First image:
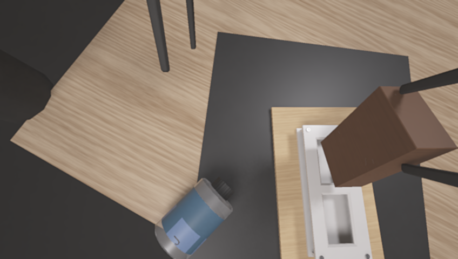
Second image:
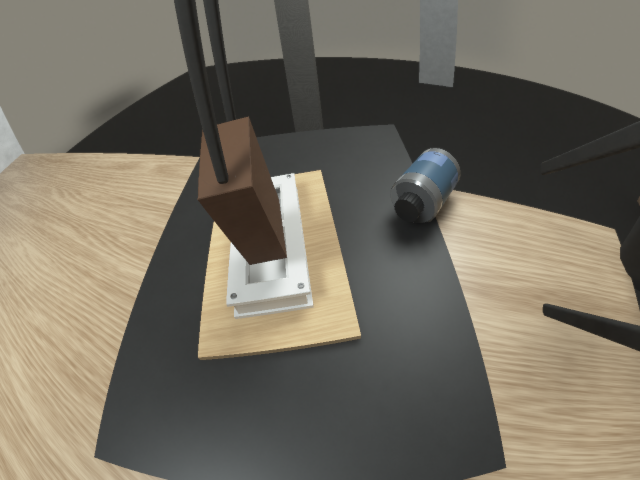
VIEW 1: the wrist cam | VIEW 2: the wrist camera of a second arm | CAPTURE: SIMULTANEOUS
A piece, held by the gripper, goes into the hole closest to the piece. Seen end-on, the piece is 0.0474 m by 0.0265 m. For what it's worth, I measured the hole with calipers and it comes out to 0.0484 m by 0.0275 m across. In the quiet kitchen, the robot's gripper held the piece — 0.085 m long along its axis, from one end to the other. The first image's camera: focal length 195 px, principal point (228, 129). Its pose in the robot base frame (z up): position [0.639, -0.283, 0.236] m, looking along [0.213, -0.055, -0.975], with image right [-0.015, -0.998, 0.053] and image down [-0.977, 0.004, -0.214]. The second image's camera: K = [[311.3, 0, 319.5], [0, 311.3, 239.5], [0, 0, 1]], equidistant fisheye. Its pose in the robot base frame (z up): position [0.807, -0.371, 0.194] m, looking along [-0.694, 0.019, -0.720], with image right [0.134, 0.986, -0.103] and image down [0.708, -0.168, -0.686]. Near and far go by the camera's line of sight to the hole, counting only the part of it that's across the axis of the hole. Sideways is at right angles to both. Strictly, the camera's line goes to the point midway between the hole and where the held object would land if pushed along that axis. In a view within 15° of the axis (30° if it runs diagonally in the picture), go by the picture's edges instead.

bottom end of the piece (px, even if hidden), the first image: (339, 163)
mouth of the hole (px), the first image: (331, 160)
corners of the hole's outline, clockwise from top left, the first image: (317, 138), (340, 138), (346, 182), (322, 183)
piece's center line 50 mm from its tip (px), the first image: (375, 140)
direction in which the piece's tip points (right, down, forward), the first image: [-0.08, 0.51, 0.85]
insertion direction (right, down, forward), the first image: [-0.05, 0.21, 0.98]
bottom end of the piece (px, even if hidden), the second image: (265, 231)
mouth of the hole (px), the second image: (266, 253)
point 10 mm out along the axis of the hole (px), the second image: (263, 244)
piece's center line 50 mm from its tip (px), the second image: (244, 192)
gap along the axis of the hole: 19.1 mm
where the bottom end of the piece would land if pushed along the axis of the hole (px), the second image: (270, 249)
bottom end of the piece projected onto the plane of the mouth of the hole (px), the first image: (329, 164)

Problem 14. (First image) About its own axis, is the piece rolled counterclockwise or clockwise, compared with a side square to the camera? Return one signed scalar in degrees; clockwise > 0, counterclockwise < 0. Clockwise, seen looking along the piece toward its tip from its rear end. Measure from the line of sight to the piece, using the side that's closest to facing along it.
27

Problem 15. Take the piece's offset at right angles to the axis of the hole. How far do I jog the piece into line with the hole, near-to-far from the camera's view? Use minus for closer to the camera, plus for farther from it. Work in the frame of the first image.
+3.9 mm

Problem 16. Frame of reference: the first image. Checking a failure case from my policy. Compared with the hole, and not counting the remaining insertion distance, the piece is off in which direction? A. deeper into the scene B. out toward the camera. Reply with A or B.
B

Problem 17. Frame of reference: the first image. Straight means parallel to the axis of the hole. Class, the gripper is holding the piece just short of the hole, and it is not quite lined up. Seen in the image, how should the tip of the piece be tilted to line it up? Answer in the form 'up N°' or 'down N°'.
up 18°

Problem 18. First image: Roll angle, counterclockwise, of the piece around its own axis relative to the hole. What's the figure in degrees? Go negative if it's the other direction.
0

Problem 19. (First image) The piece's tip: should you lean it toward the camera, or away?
away
